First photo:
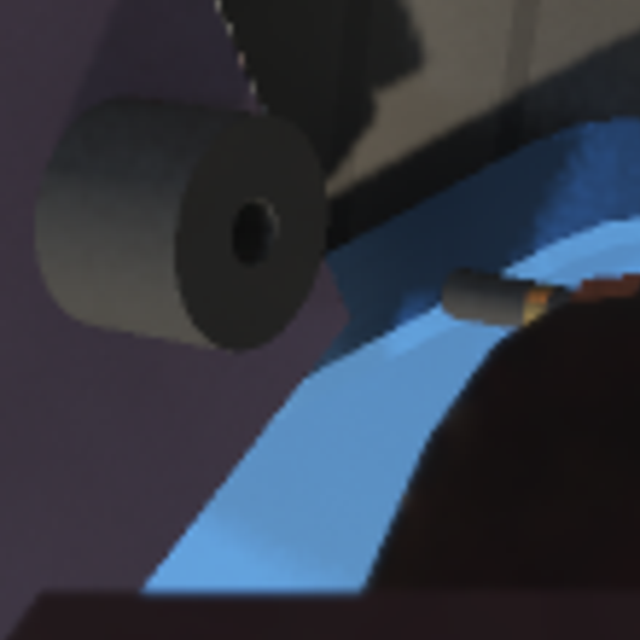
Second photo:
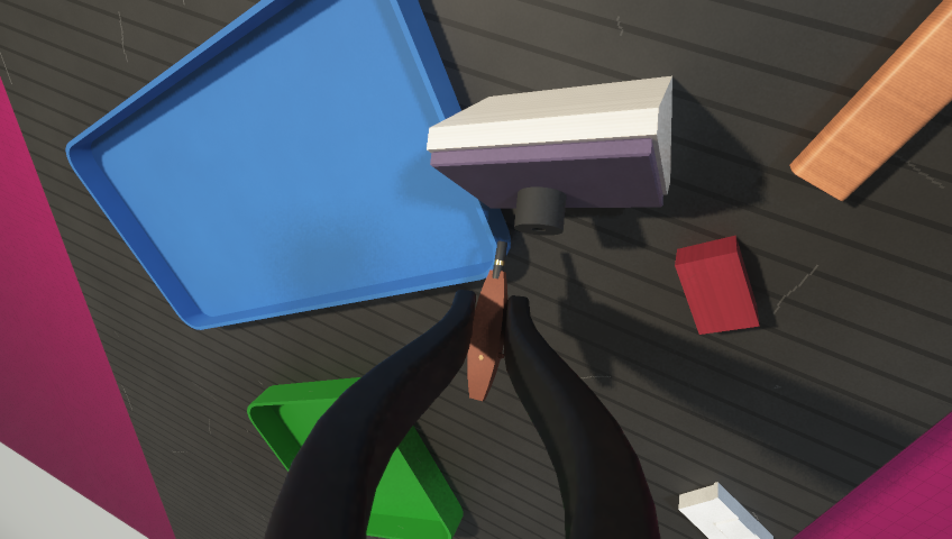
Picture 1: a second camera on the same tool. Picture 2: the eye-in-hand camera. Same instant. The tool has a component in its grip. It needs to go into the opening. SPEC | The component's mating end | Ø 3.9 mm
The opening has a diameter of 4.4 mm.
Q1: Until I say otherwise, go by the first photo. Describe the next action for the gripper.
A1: Tilt the component's rear end 5 deg towards the camera, pivoting on its tip. Move the component 1.9 mm up in the image and 23.0 mm towards the camera. Then push it straight in.
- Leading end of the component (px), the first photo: [452, 292]
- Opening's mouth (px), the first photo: [254, 232]
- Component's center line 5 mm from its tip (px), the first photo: [510, 302]
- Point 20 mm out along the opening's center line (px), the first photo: [503, 272]
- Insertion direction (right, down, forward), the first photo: [-0.89, -0.11, 0.45]
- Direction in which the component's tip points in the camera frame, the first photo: [-0.92, -0.14, 0.36]
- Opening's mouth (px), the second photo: [538, 229]
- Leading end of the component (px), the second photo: [502, 241]
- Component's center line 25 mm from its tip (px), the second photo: [491, 308]
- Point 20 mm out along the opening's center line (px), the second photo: [532, 289]
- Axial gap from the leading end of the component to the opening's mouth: 1.4 mm
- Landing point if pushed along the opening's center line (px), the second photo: [503, 238]
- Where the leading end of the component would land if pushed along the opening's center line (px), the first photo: [437, 289]
